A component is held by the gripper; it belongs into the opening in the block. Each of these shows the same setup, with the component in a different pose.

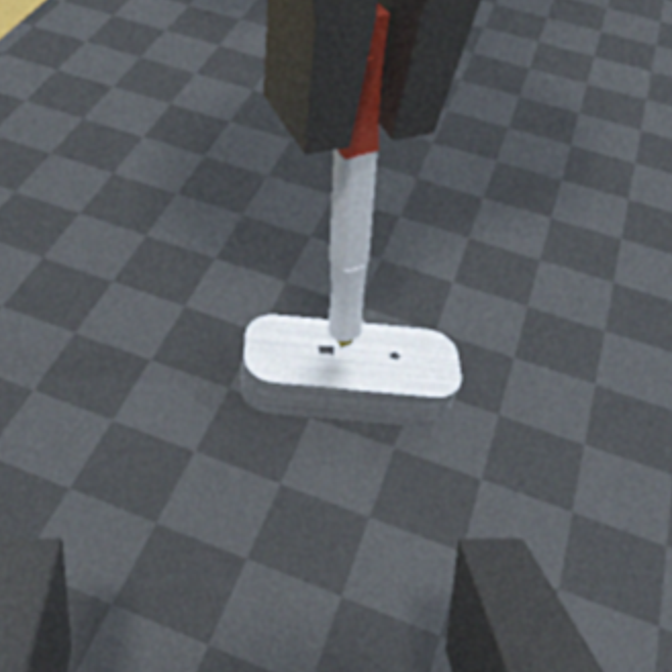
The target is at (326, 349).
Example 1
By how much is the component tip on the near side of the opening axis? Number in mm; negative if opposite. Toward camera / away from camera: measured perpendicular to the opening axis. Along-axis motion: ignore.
0

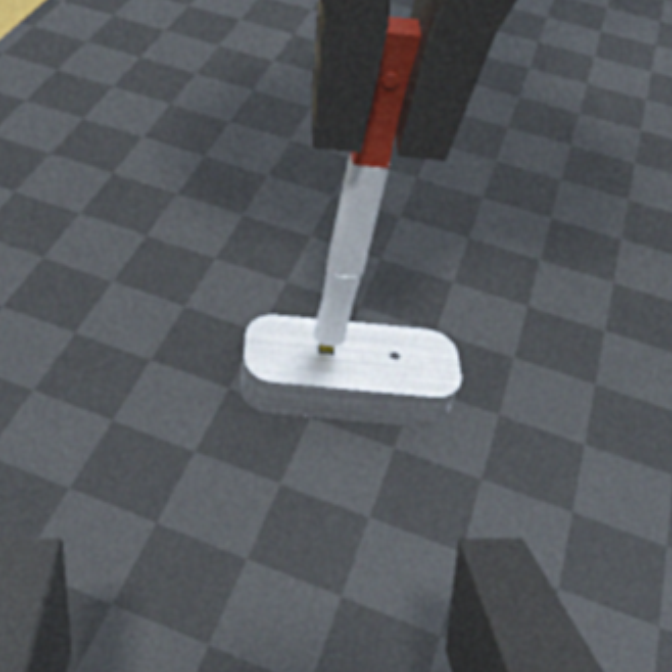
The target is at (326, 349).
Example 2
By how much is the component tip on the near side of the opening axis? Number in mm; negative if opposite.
0

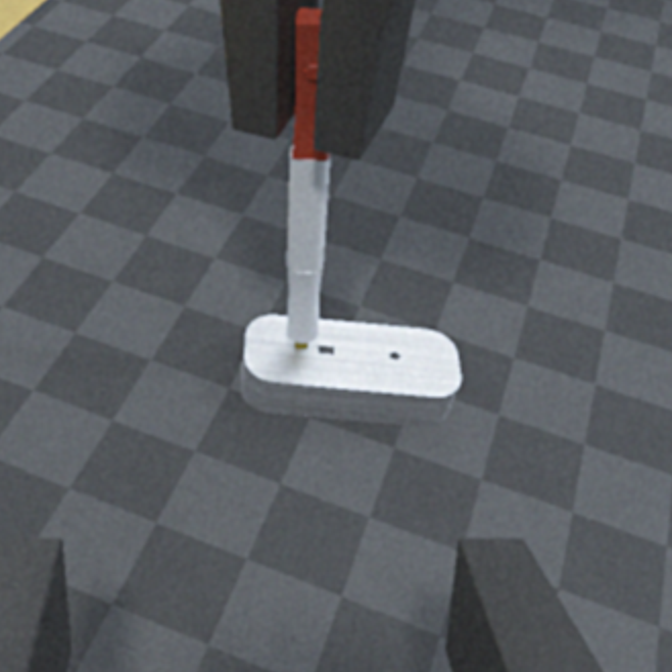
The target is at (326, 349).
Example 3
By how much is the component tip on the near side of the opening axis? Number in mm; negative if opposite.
1

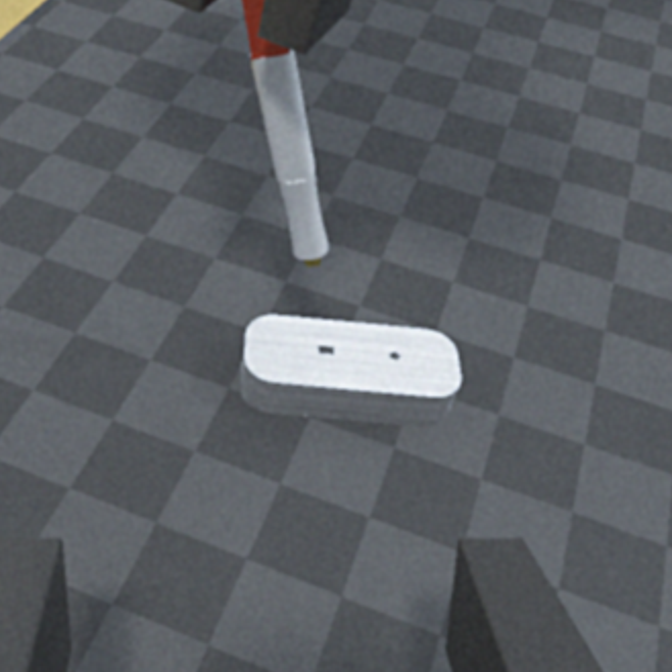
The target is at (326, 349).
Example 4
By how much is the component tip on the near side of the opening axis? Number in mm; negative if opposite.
-3
